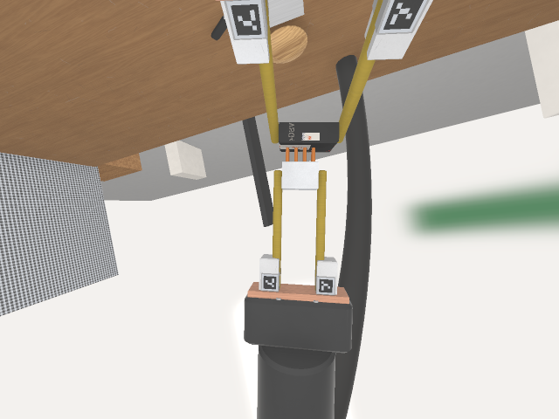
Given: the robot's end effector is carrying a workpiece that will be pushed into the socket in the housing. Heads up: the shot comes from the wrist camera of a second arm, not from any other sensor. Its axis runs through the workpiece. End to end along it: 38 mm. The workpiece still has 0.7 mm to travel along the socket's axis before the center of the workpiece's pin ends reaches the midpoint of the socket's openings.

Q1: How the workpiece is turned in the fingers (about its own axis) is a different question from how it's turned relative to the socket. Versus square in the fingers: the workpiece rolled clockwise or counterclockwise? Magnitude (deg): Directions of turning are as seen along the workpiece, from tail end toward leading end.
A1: clockwise, 2 deg

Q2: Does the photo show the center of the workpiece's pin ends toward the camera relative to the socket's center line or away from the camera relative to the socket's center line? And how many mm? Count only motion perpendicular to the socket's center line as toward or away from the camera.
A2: Can't tell exactly from this view: probably between 6.0 mm toward and 10.0 mm away. A closer look or another angle would help.

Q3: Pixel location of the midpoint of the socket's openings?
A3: (300, 149)

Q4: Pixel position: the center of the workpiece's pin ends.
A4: (300, 149)

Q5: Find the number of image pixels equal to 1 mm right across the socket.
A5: 1.0

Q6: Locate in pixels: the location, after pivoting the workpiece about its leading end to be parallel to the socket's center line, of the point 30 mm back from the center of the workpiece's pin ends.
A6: (299, 181)

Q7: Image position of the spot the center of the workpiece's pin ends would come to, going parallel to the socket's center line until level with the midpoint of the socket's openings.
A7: (300, 148)
